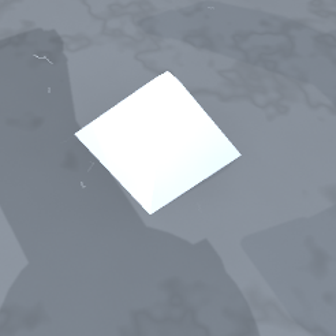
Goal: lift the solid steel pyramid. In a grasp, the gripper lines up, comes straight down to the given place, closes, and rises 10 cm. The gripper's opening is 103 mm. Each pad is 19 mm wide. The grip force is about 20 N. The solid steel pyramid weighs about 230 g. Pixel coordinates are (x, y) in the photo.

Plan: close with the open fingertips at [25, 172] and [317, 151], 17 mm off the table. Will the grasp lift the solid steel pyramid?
No.
